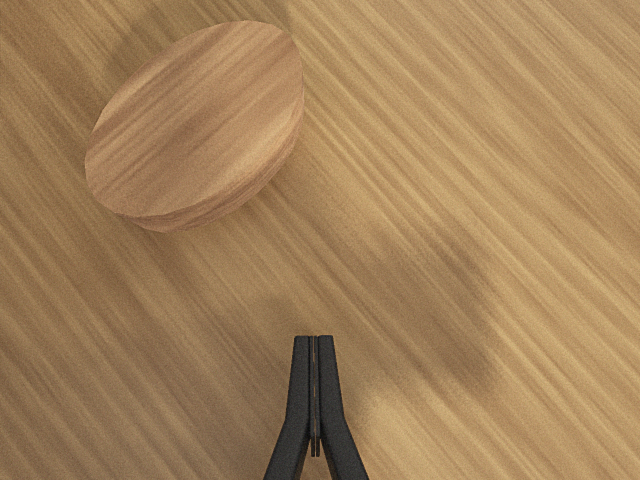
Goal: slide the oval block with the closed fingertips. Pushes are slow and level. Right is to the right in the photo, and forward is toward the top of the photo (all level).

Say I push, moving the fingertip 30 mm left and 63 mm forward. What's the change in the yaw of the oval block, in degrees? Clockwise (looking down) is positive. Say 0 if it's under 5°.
0
